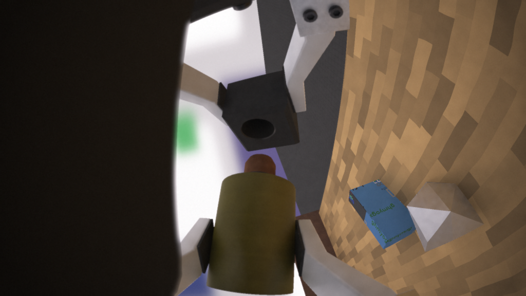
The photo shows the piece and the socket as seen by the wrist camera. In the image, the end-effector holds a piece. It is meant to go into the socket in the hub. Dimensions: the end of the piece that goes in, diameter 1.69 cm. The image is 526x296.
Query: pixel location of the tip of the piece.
(260, 160)
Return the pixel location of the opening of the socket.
(257, 130)
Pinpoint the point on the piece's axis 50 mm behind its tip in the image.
(252, 253)
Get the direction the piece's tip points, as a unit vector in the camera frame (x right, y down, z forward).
[0.07, -0.81, 0.58]
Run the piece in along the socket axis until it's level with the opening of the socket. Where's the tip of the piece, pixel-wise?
(261, 145)
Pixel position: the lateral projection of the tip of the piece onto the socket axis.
(257, 146)
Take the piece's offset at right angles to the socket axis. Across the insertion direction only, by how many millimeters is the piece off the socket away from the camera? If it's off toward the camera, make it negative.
+14.9 mm
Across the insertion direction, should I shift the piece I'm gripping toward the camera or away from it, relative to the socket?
I should shift it toward the camera.
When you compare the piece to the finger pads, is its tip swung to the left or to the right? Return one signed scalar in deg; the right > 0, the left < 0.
3
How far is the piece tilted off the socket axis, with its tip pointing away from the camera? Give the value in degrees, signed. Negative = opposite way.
4
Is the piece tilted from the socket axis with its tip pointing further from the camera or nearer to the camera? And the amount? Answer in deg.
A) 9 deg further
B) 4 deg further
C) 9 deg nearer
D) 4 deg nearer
B
